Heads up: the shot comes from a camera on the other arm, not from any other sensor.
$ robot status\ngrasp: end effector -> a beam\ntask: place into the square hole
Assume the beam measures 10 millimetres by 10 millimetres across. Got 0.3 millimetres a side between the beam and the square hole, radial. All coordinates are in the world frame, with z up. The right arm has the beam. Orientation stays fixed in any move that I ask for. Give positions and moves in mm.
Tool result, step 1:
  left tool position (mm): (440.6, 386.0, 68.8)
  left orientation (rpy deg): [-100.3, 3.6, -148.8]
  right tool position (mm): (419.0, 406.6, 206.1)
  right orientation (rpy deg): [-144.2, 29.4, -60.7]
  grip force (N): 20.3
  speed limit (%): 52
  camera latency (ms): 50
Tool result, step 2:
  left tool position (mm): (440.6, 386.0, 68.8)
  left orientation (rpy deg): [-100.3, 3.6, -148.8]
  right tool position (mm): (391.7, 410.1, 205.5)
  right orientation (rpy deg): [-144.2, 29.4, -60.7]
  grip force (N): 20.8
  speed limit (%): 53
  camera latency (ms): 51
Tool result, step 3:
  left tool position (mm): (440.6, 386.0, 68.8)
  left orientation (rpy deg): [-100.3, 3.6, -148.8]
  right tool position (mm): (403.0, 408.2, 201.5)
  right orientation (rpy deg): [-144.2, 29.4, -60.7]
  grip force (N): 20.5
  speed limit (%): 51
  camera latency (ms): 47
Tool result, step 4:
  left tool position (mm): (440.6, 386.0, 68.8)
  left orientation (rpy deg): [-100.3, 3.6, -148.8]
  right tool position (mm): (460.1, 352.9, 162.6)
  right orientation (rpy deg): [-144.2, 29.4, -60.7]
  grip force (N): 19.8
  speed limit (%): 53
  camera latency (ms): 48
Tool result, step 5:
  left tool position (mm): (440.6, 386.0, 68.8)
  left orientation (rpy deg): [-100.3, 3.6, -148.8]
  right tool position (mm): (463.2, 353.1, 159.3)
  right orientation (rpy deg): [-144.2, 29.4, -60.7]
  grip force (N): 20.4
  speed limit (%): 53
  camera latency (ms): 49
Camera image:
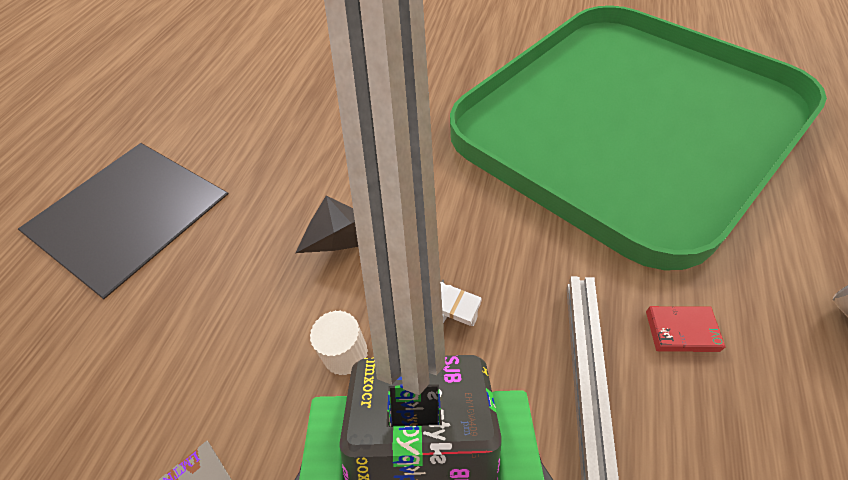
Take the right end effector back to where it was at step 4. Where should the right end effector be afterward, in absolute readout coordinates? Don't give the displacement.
(460.1, 352.9, 162.6)
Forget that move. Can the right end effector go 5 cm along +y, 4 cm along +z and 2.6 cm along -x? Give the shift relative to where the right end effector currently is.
(-26.0, 50.0, 40.0)
